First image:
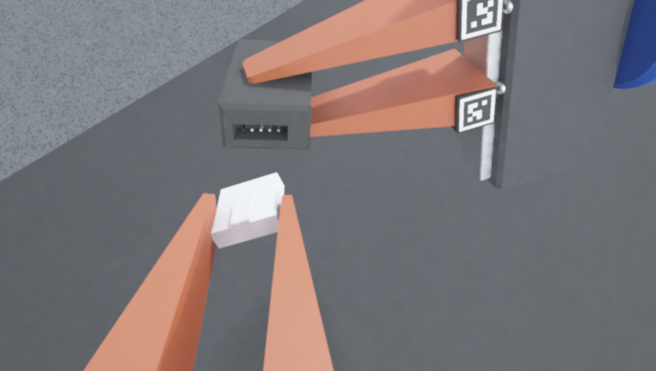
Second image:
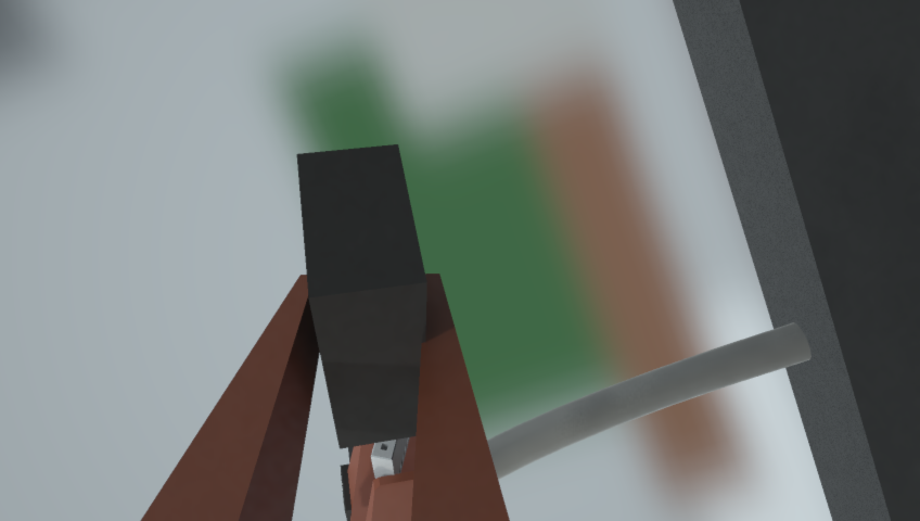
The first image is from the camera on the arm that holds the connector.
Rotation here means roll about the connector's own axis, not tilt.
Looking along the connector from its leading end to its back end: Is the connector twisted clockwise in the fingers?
yes
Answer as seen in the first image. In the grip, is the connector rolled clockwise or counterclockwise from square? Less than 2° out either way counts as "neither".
counterclockwise
